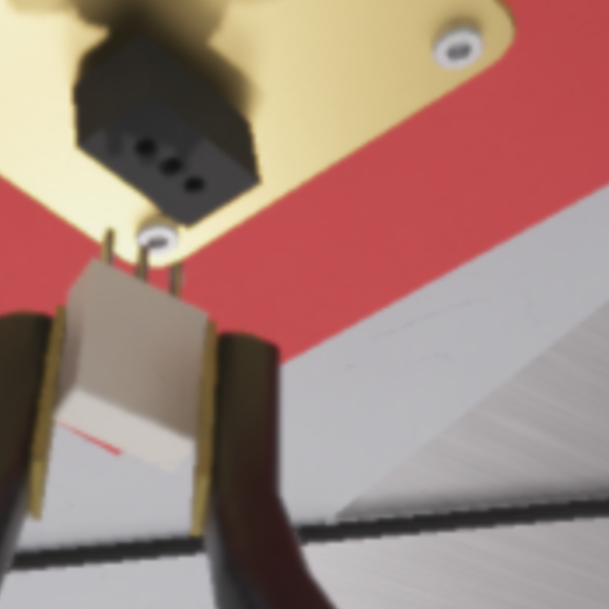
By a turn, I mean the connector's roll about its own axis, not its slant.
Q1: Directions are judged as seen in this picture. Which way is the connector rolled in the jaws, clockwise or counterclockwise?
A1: clockwise
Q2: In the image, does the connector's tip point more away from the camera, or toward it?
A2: away
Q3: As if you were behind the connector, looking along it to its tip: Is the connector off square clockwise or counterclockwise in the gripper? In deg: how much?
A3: 26 deg clockwise
